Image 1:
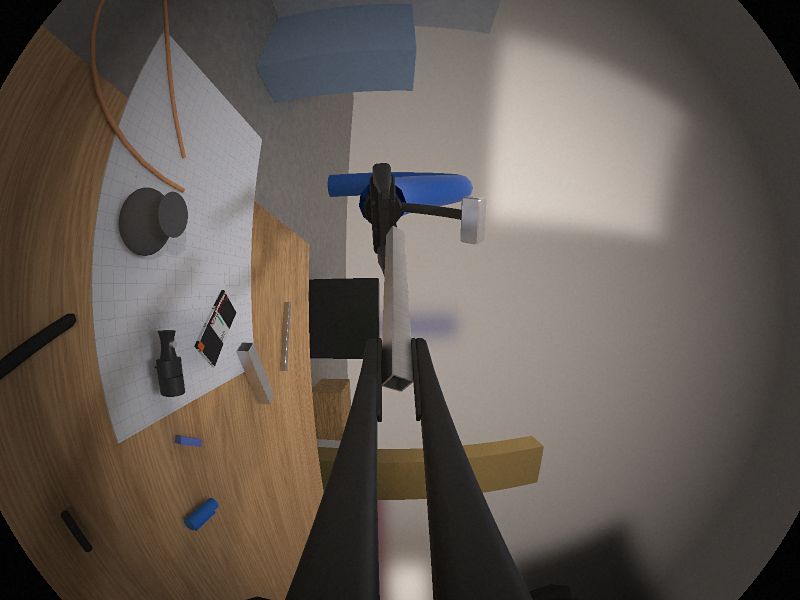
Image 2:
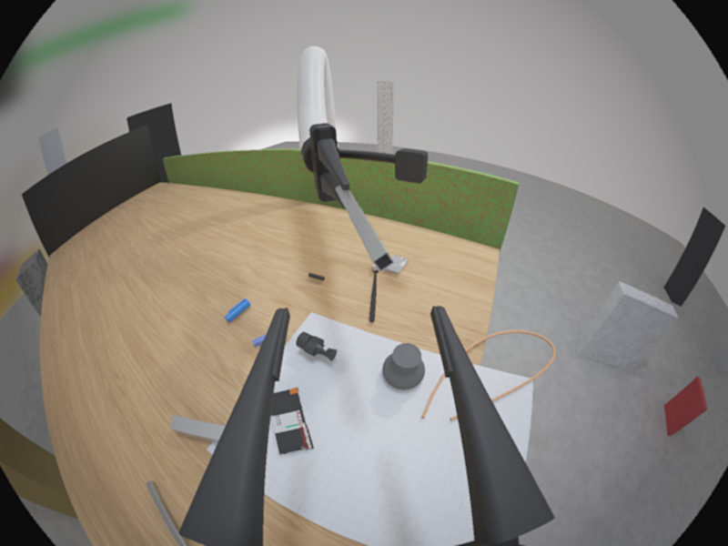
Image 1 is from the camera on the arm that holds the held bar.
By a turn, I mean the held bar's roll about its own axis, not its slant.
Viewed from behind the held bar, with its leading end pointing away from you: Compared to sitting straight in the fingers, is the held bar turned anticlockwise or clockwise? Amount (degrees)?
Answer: 30 degrees clockwise
